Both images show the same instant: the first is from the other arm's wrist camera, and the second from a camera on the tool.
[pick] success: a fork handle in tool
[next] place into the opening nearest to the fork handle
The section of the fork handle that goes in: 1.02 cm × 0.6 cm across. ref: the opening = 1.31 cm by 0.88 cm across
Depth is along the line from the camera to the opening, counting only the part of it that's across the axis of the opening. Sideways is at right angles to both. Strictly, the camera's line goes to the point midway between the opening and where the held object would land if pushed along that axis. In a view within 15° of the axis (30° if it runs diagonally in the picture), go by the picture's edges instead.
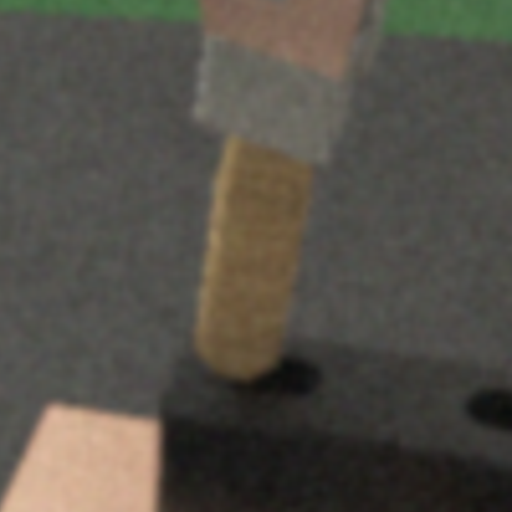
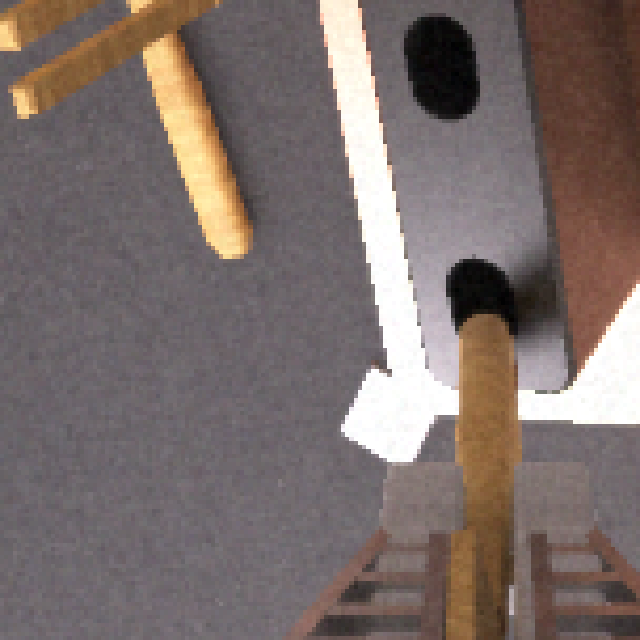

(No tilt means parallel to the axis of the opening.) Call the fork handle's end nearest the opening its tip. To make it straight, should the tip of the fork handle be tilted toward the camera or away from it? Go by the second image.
The tip should be tilted 20° toward the camera.
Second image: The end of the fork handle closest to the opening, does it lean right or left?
It leans left.
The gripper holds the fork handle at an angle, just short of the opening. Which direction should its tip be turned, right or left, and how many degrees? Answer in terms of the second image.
Right, 11 degrees
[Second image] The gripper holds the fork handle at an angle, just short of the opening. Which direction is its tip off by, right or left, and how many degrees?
Left, 11 degrees
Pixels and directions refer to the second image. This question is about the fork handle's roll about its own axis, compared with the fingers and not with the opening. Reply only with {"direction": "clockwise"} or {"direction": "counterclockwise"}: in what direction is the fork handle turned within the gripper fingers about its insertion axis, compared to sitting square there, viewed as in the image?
{"direction": "counterclockwise"}
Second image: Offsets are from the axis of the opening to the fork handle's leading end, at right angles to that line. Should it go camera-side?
Yes.
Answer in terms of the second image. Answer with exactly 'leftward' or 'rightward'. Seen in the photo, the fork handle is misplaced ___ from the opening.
rightward
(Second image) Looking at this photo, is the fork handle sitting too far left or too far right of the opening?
It's sitting too far right.
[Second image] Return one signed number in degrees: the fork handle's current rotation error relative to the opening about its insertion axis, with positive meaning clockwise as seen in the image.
-6
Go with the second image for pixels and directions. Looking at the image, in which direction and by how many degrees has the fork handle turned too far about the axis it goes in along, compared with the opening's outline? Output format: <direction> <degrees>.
counterclockwise 6
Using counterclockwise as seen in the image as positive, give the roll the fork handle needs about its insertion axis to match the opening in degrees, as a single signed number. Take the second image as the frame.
-6
